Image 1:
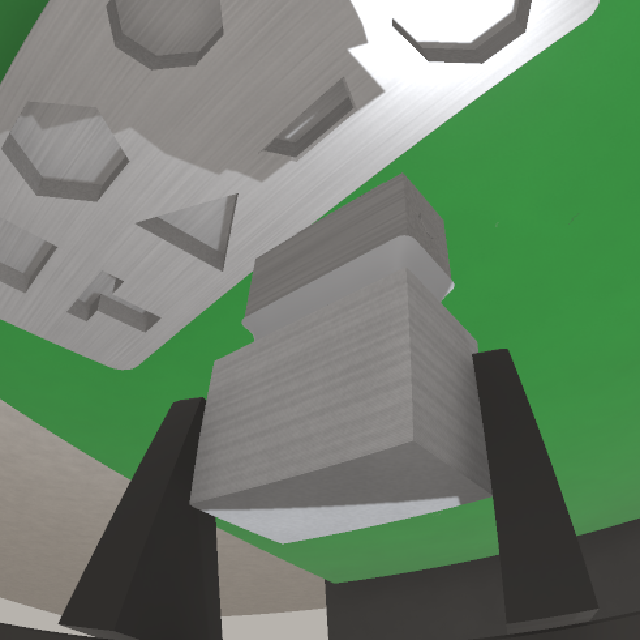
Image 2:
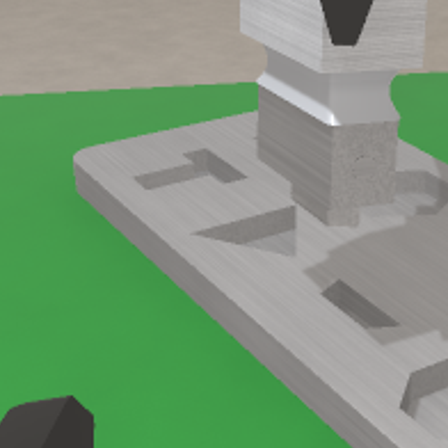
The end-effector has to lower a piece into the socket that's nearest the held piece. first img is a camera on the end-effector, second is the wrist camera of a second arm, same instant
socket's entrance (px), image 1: (312, 126)
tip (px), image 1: (346, 216)
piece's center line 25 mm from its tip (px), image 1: (343, 299)
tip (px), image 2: (321, 211)
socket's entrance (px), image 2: (356, 303)
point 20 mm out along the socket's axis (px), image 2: (355, 230)
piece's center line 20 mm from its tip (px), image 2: (324, 127)
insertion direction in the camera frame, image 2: [-0.02, 0.91, 0.42]
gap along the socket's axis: 27.4 mm
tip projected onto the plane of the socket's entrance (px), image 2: (324, 314)
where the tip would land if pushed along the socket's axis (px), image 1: (338, 145)
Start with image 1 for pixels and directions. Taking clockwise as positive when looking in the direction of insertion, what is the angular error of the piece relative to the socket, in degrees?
6°
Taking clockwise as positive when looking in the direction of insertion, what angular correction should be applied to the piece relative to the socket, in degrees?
-6°
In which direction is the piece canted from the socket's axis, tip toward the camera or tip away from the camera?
away
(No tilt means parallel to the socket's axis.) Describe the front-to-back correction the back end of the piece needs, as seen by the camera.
Leaning away from the camera
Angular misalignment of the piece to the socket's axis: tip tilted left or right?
right
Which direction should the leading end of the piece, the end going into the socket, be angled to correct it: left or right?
left
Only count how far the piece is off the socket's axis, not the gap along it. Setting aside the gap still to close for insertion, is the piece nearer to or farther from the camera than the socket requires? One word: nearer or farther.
farther
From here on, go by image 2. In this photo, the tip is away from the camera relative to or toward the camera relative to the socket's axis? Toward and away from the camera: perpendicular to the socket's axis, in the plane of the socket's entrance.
toward
